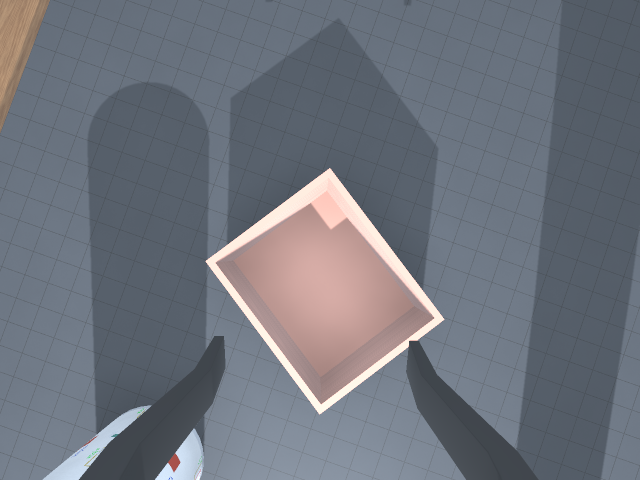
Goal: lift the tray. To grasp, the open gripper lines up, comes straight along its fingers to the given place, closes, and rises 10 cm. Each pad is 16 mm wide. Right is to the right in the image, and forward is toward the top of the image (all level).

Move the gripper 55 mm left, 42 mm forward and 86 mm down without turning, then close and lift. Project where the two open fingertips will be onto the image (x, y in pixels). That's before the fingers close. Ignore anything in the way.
(170, 255) and (295, 258)

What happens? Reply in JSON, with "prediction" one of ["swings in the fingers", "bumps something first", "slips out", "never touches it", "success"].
{"prediction": "success"}
